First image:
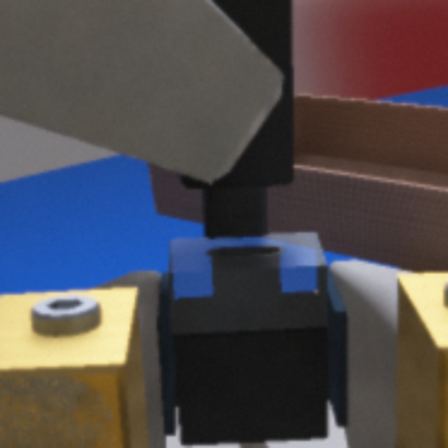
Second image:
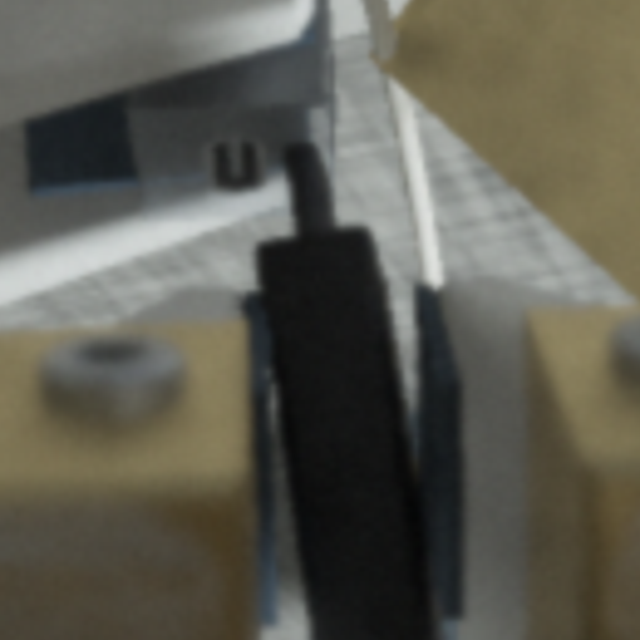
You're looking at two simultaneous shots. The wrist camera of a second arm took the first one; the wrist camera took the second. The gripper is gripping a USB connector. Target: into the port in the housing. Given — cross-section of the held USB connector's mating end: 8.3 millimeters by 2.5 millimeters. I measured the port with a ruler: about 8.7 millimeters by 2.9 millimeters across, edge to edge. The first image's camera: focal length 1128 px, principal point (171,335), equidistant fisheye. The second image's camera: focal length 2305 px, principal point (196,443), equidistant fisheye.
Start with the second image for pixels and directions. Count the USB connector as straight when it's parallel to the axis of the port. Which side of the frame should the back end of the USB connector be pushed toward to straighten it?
Left
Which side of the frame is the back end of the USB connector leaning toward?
Right
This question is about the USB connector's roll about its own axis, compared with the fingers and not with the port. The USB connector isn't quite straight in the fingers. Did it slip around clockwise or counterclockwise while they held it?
It slipped around counterclockwise, 7 degrees.
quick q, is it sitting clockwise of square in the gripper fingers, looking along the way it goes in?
no
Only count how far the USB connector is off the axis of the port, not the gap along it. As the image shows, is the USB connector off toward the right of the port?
Yes
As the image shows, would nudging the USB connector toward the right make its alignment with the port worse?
Yes
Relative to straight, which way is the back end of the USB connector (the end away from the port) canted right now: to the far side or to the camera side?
Far side
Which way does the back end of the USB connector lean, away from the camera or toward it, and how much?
Away from the camera, 2 degrees.
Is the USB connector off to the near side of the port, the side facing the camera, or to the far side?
near
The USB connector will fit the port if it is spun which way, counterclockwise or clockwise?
clockwise
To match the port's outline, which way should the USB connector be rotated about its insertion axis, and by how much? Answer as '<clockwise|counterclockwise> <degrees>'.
clockwise 7
